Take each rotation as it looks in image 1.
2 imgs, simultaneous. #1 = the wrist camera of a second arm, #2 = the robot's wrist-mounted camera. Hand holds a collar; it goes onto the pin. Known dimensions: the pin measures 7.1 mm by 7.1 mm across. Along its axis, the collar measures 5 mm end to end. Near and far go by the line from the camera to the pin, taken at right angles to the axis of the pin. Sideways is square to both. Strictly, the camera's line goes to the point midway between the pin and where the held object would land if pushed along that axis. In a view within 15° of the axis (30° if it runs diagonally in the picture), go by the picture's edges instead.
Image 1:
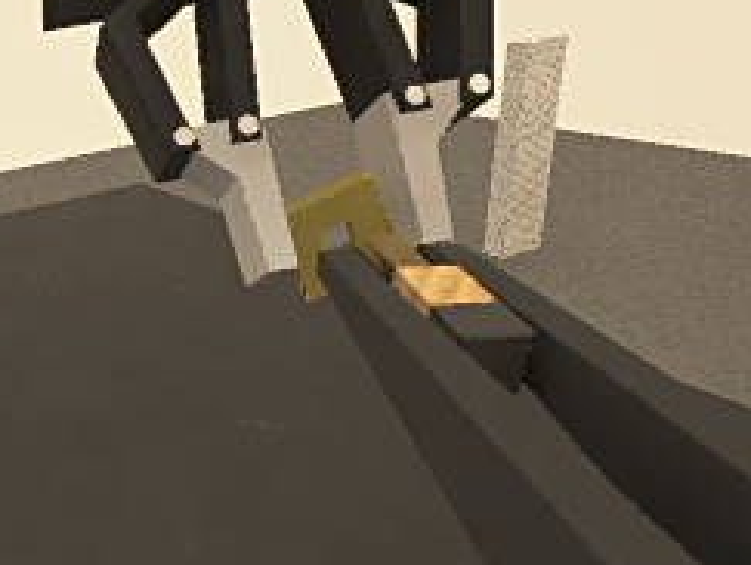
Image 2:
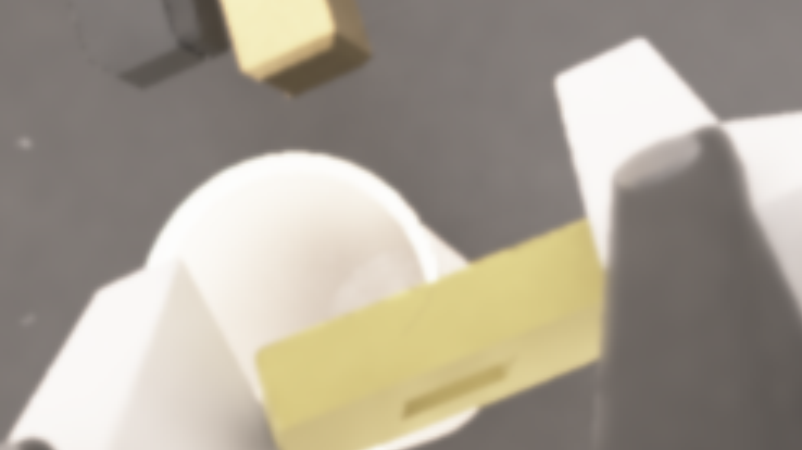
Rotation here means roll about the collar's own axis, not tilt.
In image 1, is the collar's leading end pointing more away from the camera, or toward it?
Toward

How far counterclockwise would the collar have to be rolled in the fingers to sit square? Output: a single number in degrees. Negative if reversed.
-17
